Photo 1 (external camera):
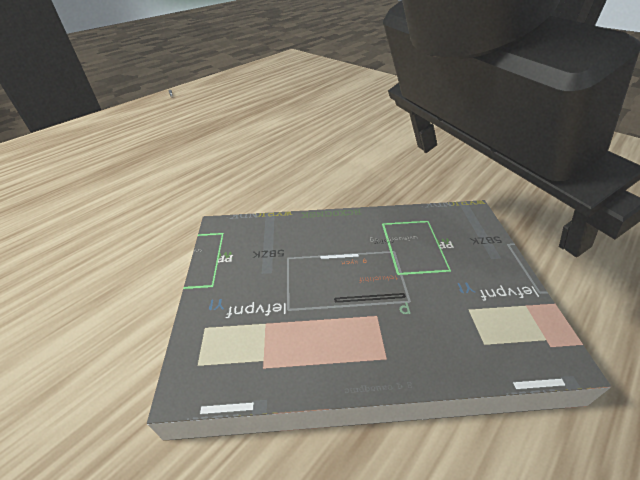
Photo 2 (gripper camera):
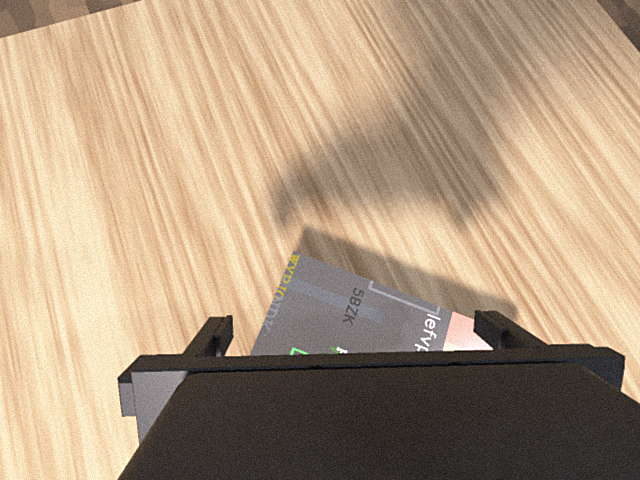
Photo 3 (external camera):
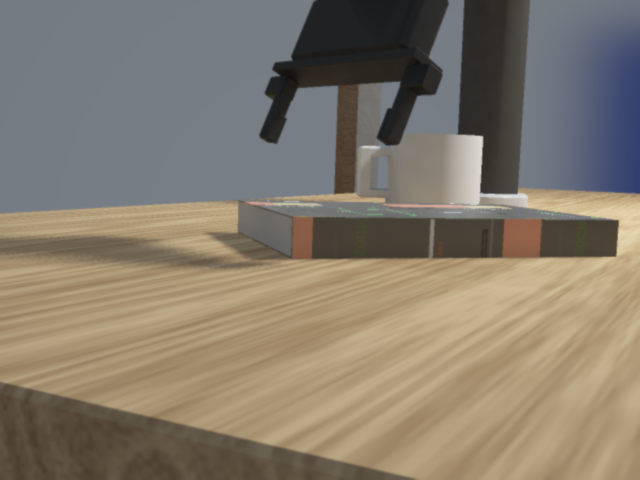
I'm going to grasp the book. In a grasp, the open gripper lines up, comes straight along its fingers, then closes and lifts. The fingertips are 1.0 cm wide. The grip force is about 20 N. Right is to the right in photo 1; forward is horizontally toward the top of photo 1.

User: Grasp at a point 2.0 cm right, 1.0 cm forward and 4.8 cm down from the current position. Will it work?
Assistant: No
